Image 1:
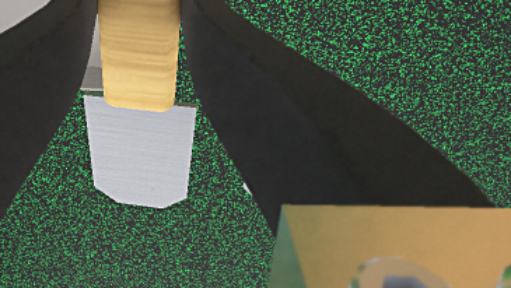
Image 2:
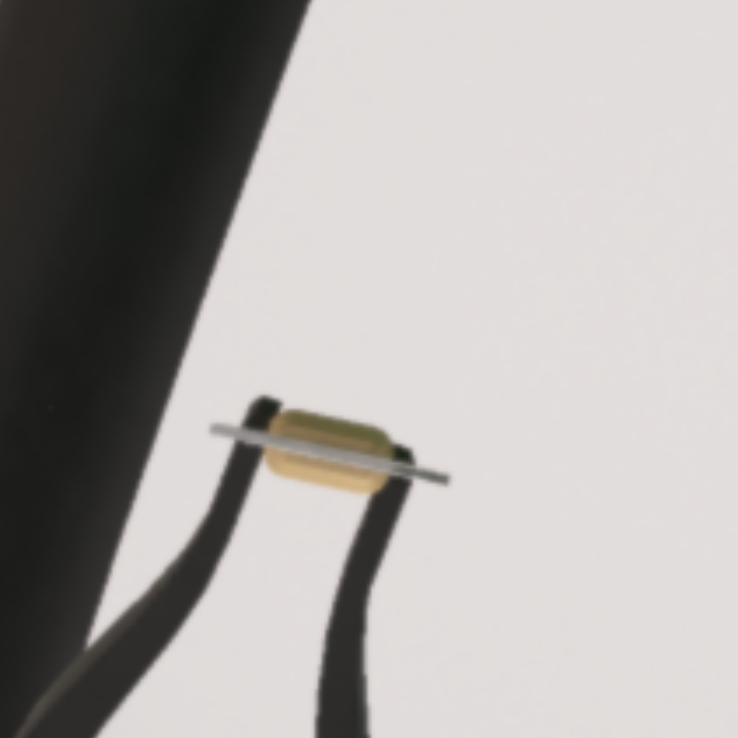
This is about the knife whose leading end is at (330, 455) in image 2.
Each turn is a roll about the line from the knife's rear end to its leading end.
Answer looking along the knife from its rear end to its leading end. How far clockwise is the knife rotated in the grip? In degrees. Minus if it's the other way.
8

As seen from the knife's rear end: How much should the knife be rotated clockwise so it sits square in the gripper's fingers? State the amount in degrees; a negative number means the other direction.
-8

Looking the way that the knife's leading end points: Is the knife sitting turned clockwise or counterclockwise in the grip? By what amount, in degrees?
Clockwise, 8 deg

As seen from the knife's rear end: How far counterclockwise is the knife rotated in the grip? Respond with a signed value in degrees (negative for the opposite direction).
-8
